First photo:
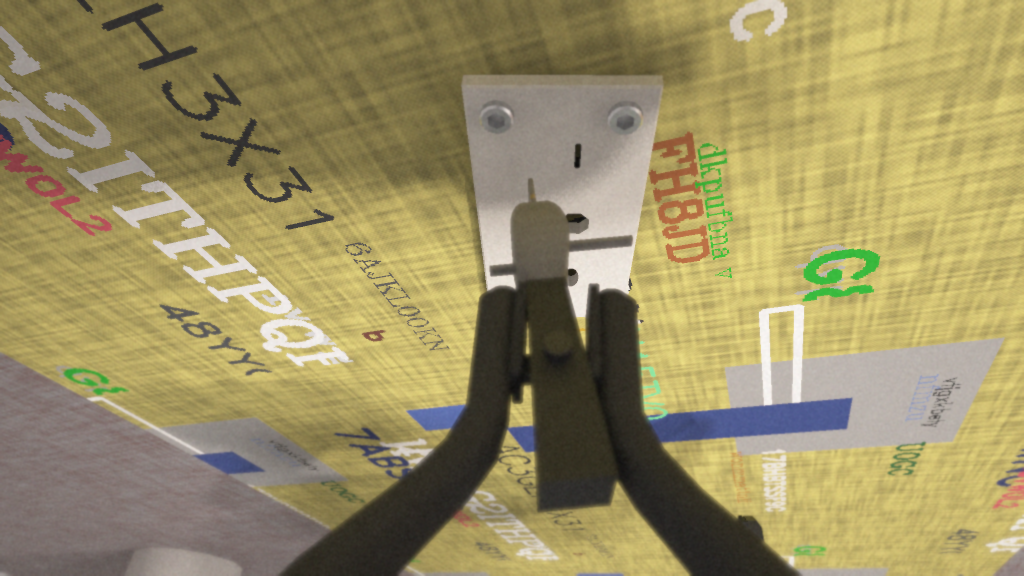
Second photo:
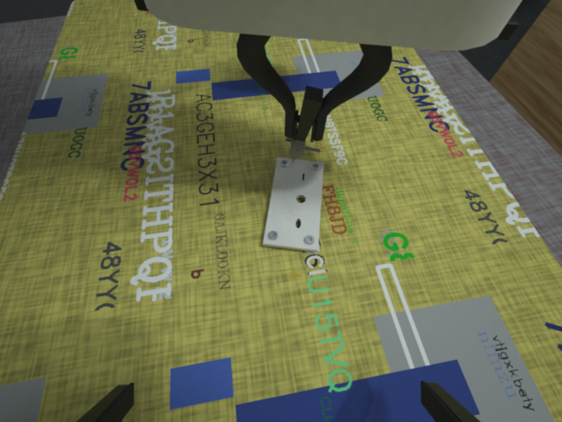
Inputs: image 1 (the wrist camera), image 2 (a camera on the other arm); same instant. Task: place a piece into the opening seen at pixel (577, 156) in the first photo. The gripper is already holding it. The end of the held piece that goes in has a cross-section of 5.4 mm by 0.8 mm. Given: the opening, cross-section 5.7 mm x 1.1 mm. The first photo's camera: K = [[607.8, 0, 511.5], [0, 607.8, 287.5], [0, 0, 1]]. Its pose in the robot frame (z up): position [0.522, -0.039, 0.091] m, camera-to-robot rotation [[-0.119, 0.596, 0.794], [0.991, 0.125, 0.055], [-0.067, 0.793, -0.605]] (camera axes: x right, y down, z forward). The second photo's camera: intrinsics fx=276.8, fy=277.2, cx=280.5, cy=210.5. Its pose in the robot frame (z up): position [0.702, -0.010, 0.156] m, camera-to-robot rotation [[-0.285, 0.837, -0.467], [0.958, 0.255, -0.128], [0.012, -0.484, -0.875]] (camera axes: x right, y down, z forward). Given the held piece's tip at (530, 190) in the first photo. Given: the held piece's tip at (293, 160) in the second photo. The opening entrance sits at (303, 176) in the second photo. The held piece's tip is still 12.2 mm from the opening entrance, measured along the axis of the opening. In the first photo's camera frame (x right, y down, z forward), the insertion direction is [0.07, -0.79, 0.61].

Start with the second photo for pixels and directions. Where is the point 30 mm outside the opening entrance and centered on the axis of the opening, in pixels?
(307, 145)

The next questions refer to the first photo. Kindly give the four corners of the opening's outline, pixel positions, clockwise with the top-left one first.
(575, 143), (581, 143), (580, 168), (573, 168)

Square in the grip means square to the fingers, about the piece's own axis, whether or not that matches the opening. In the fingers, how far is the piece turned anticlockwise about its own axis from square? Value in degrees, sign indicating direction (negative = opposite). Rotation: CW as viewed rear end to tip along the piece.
0

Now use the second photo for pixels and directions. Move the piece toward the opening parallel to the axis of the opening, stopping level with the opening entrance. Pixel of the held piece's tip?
(292, 171)

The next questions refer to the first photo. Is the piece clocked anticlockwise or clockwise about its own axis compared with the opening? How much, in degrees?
0°

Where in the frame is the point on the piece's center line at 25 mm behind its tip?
(549, 314)

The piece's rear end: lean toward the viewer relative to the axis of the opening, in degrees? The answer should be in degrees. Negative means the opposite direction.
1

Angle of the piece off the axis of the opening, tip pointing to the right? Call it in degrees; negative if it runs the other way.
-9

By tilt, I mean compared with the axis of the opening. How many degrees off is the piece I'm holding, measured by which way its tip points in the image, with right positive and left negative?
-9°

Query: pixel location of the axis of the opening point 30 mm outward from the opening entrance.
(577, 290)

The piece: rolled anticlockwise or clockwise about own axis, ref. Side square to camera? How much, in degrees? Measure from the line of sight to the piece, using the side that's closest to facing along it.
clockwise, 5°

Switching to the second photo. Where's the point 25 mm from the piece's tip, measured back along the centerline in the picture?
(302, 131)

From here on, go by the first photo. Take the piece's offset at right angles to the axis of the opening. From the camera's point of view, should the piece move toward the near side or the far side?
Toward the far side.

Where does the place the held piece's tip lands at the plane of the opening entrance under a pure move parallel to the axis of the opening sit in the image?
(533, 141)

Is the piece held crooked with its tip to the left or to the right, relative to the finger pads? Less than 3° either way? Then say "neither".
left

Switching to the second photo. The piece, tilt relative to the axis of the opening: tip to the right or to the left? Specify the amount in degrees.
left, 9°

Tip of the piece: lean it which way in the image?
Right
